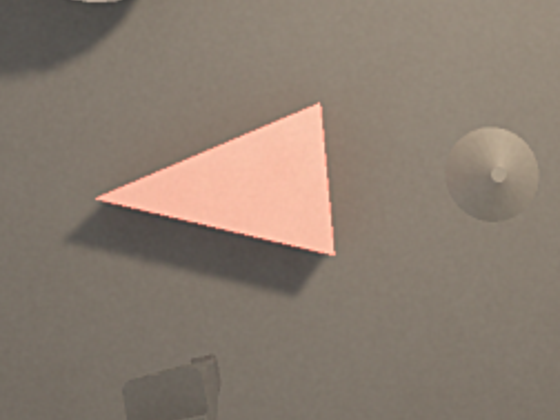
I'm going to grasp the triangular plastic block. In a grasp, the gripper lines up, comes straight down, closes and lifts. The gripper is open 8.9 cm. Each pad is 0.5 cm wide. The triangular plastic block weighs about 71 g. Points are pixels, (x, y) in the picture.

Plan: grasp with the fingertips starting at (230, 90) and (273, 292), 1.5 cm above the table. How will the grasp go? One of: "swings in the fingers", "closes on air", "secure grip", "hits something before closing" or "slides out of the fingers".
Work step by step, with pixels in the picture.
Way in: clear.
The fingers overlap it by 1.0 cm from their tips.
Width at the pads: 4.4 cm
Once gripped, the pads press on it about 20° from head-on.
Weight: about 71 g
Center of mass: (251, 184), 0.0 cm horizontally from the middle of where it's gripped
The pads can hold that.
Answer: secure grip
